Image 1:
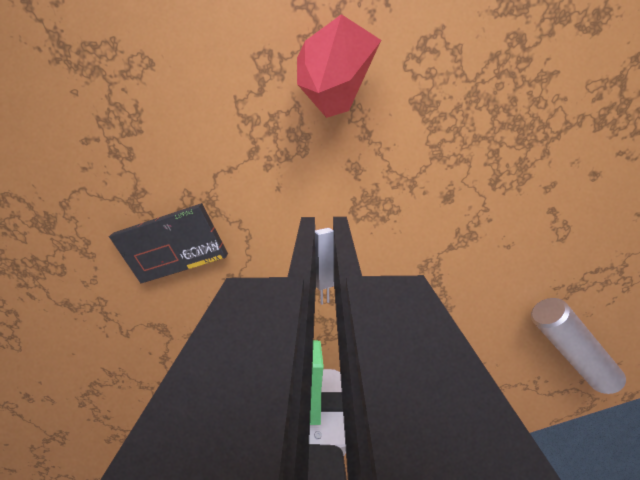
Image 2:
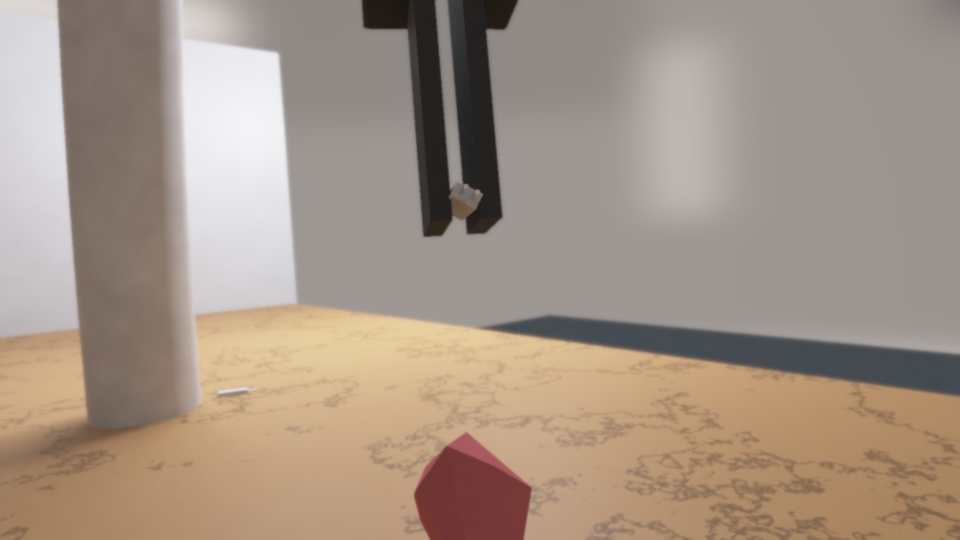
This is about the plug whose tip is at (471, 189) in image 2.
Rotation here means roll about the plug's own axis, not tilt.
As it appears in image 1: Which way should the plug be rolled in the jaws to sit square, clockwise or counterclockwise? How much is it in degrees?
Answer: Clockwise, 29°
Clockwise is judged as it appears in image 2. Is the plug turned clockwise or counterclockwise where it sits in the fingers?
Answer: Clockwise
